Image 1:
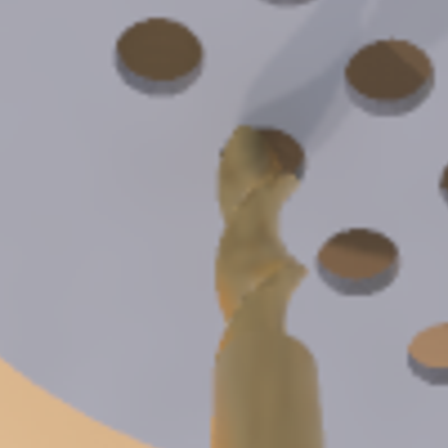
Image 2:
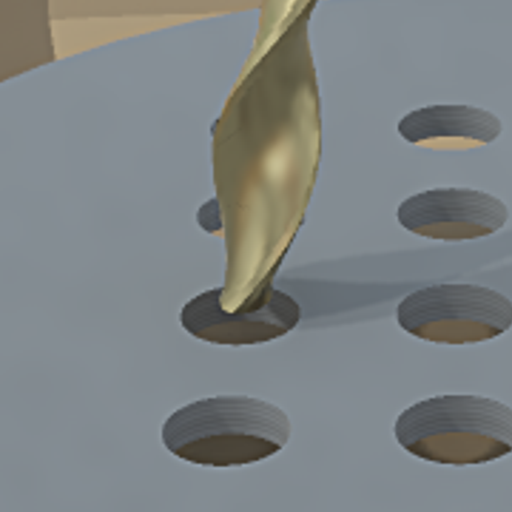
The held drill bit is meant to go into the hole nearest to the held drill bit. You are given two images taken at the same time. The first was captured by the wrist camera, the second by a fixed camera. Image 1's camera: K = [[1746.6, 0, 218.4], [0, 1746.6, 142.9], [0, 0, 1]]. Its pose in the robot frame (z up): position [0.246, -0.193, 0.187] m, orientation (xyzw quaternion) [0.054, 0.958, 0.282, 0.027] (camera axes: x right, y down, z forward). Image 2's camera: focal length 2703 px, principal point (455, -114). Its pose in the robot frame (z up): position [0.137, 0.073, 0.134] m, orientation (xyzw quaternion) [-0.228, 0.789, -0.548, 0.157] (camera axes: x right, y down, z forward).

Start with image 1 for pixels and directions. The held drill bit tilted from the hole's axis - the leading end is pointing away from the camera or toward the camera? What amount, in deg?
12 deg away
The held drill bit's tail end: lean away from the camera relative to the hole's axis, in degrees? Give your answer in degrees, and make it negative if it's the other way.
-12
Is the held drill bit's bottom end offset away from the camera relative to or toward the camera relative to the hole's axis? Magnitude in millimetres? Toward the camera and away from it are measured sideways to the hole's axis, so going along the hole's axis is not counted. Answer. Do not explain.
1.4 mm toward
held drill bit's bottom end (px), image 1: (257, 158)
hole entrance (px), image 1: (262, 164)
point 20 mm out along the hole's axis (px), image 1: (262, 271)
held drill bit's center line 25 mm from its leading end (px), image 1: (260, 250)
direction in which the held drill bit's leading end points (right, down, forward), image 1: [0.01, -0.35, 0.94]
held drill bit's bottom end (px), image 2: (246, 296)
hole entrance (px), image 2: (240, 314)
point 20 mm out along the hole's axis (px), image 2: (234, 94)
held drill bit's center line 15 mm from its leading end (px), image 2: (269, 124)
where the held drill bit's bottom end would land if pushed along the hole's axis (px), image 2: (246, 305)
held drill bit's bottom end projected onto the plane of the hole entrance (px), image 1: (257, 153)
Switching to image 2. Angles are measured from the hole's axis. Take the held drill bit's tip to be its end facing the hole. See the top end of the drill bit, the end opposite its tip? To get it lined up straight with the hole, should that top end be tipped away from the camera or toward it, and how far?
Toward the camera, 8 degrees.
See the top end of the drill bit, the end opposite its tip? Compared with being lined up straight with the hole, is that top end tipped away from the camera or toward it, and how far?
Away from the camera, 8 degrees.
